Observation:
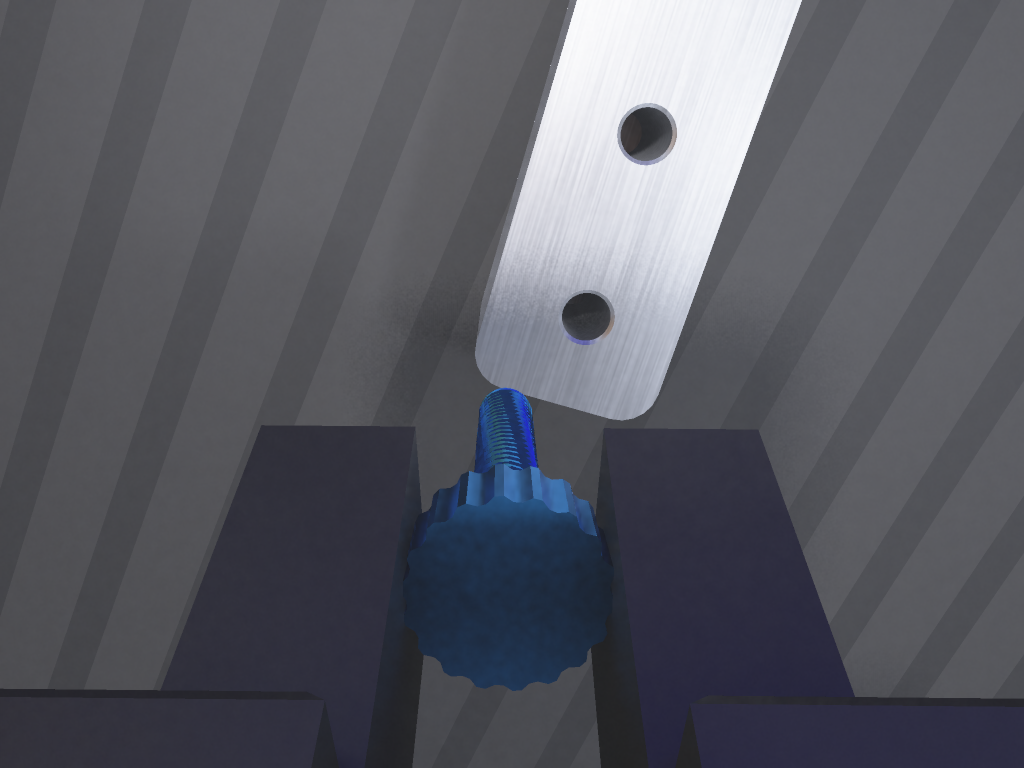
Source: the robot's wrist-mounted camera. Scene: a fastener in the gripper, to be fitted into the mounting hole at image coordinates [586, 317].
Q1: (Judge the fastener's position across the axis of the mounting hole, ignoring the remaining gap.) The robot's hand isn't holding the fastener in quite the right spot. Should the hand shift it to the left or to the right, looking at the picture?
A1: It should shift it to the right.
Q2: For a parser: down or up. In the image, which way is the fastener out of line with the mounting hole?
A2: down
